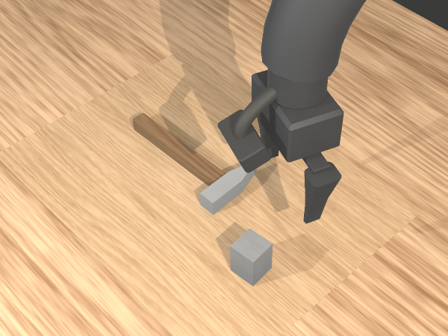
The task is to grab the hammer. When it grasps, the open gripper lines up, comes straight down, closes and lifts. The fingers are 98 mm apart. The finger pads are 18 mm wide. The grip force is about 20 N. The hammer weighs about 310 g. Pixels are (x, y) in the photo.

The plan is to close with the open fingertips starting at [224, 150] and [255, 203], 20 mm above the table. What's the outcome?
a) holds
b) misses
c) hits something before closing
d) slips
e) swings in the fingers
a
